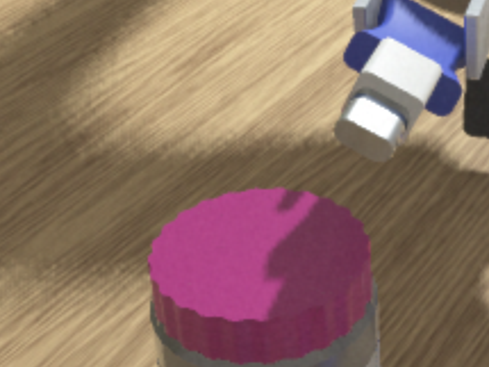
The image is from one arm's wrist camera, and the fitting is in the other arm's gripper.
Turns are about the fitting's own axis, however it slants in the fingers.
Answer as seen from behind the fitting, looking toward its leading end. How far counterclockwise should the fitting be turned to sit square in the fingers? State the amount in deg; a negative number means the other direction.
-26
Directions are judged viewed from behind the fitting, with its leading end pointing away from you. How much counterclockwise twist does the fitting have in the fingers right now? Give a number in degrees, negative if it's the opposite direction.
26
